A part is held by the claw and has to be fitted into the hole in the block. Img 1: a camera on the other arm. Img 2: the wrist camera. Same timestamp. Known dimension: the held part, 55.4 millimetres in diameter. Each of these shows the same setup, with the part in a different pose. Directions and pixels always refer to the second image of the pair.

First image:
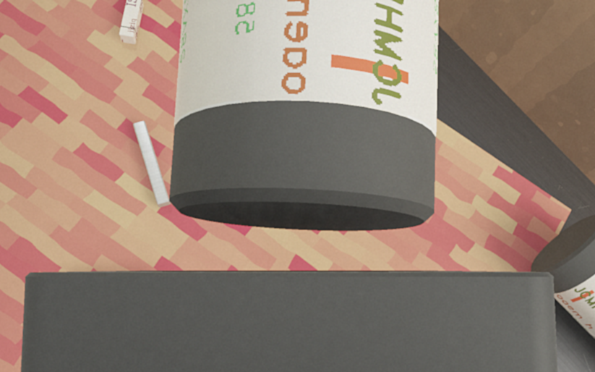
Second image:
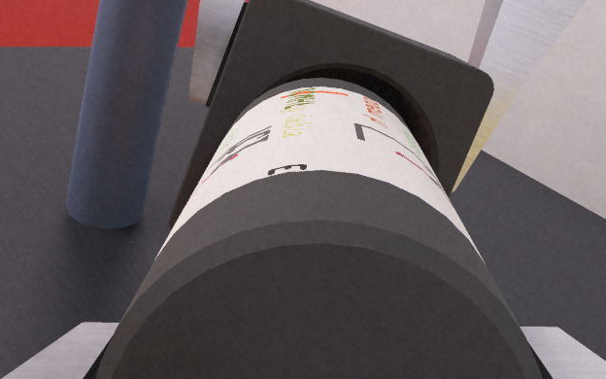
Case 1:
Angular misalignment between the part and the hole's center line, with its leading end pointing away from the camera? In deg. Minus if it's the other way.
1
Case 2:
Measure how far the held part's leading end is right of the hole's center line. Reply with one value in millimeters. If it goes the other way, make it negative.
-4.9
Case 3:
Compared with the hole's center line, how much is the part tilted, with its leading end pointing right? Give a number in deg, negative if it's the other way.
3

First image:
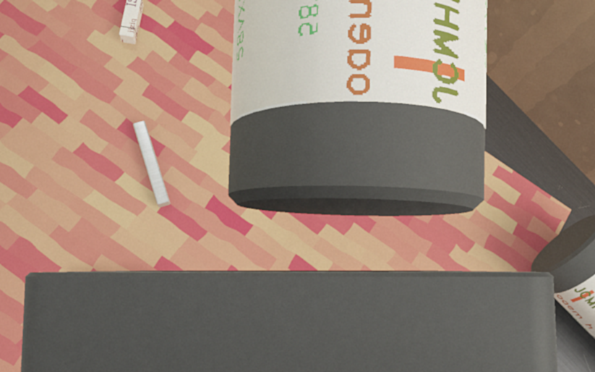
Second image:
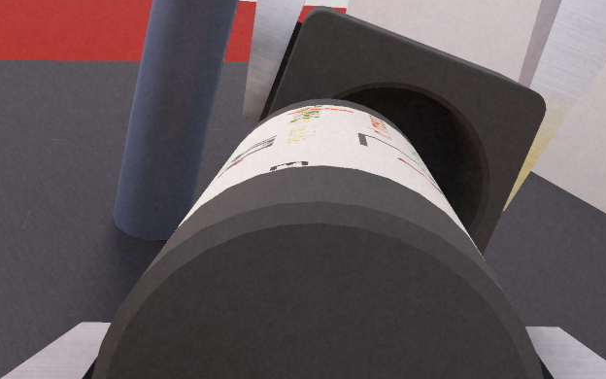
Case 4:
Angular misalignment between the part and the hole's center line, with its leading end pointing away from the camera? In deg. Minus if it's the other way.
3
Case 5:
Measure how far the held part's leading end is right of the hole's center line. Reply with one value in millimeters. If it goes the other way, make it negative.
-17.4
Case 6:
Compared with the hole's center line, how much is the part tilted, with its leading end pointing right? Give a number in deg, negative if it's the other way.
0

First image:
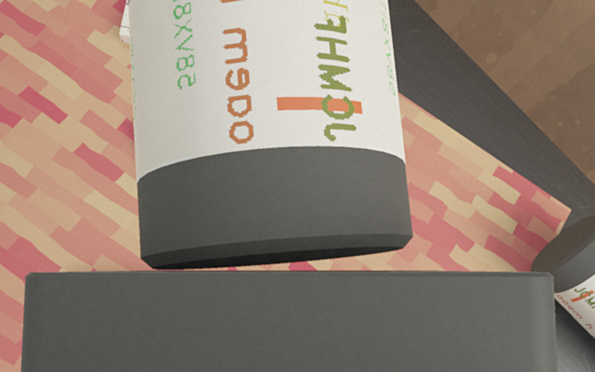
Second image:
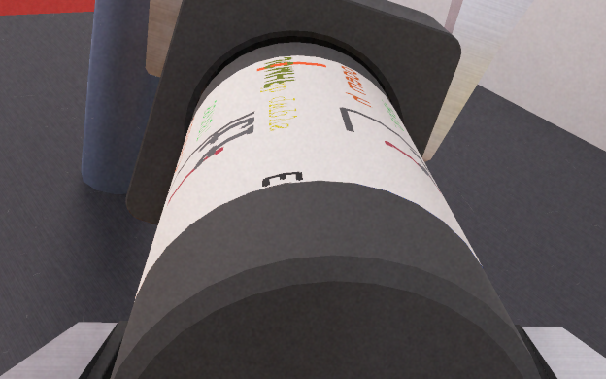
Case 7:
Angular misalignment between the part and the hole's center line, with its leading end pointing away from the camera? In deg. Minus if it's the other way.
-3
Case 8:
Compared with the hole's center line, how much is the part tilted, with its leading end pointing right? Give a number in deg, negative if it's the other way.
-4

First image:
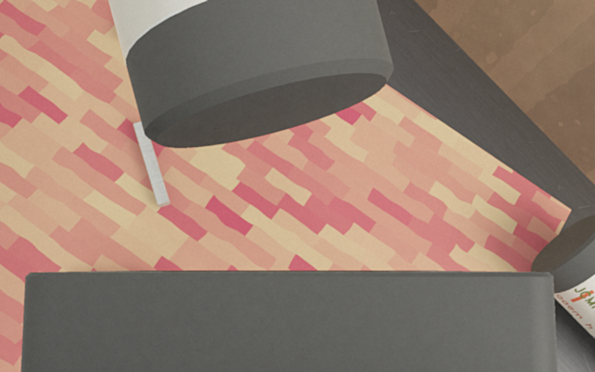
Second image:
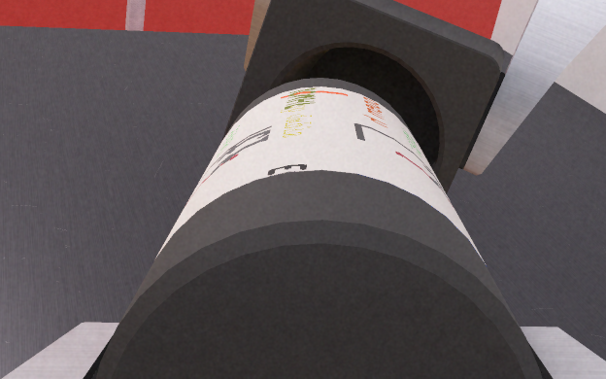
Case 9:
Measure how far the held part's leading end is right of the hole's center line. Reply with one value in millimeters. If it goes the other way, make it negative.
0.2
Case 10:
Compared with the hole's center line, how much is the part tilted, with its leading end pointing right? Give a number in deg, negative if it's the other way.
-16

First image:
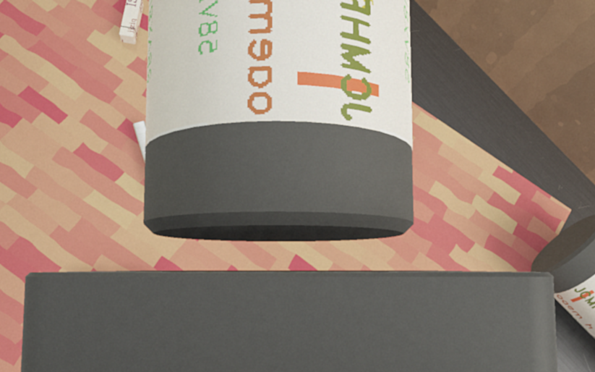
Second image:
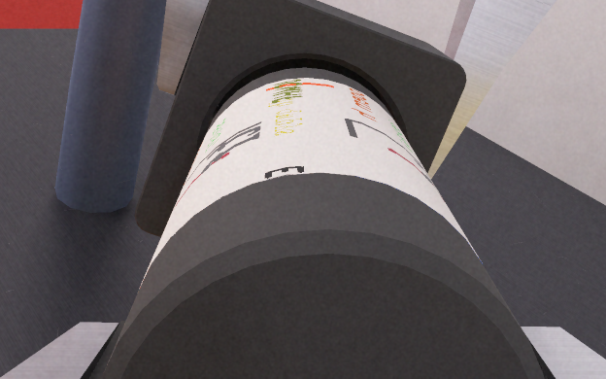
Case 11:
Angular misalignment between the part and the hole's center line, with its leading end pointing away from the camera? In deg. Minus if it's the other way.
0
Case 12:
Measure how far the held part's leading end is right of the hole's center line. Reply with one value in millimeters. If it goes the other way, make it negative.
-0.2
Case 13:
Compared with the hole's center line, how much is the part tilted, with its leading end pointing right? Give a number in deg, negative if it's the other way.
0

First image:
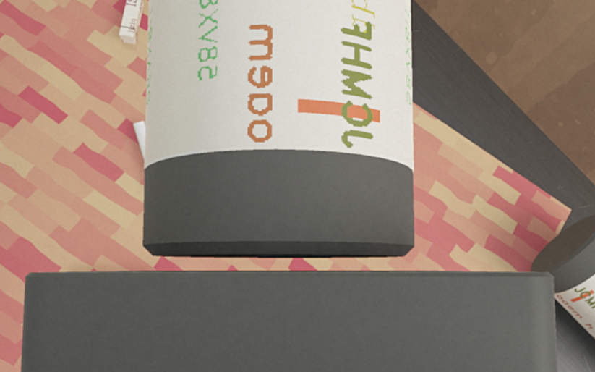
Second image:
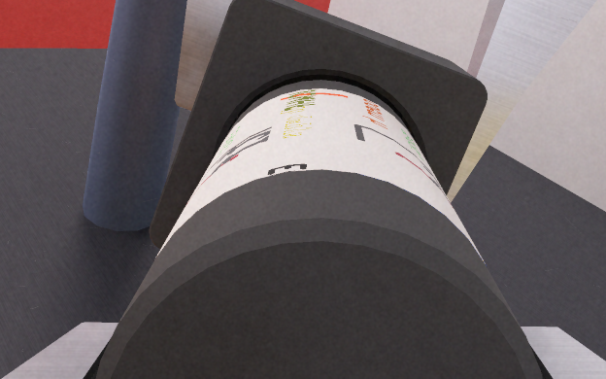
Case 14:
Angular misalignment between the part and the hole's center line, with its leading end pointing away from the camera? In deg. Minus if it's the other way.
0
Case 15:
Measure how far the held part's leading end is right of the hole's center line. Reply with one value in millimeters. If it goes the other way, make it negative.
-0.2
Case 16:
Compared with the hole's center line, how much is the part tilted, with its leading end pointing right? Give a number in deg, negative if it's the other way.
0
